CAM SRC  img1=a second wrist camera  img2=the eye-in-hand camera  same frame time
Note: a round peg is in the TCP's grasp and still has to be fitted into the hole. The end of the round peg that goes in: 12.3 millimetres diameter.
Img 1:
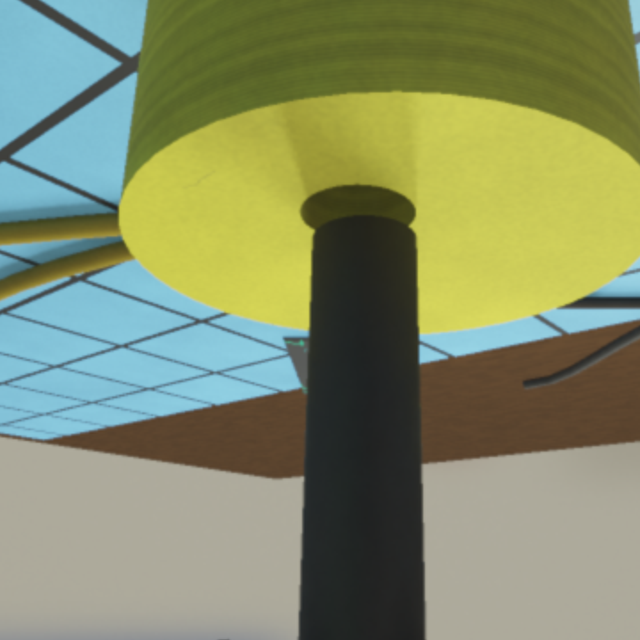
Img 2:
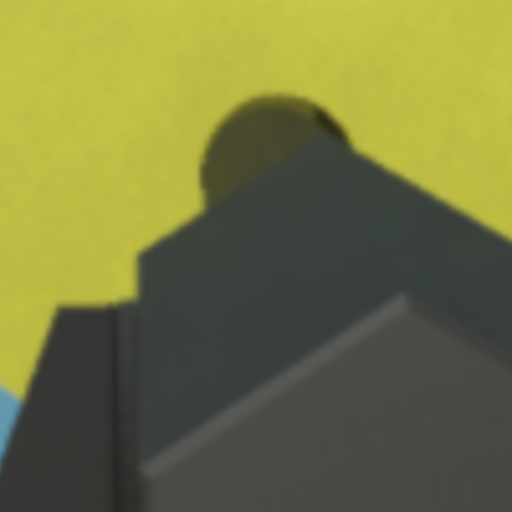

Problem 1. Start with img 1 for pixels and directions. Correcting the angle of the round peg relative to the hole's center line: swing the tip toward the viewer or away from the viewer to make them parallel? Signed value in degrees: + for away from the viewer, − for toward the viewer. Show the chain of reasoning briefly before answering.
Tip at [364, 240]
30 mm back along its center line: [362, 503]
If it were straight, that would be at [362, 503]
The difference has a component of 0.4 px toward the viewer
At about 0.97 px/mm, that's 0.4 / 0.97 = 0.4 mm
Its back end leans asin(0.4 / 30) = 1° that way, so its tip points away from the viewer
Answer: -1
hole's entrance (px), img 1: [358, 214]
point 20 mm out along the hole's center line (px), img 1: [356, 377]
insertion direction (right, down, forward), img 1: [0.01, -0.94, 0.34]
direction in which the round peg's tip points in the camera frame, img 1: [0.01, -0.94, 0.35]
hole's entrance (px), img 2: [280, 178]
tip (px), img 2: [273, 184]
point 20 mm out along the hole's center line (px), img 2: [298, 229]
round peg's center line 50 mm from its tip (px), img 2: [329, 356]
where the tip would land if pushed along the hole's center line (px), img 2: [271, 176]
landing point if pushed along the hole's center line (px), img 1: [364, 215]

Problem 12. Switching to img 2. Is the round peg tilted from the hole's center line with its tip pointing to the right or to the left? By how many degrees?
0°
